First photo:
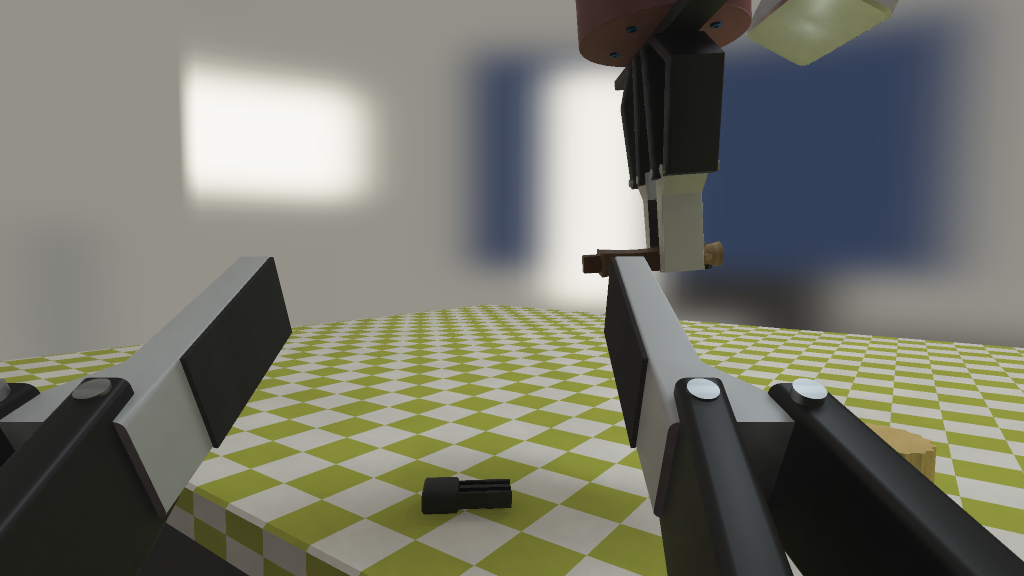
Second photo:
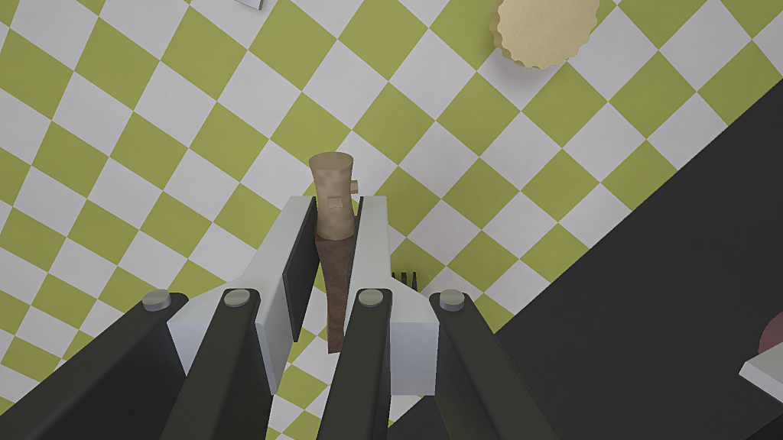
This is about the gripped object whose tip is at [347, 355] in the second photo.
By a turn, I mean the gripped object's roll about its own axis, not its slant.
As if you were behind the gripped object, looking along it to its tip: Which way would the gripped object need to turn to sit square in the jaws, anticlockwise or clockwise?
Clockwise
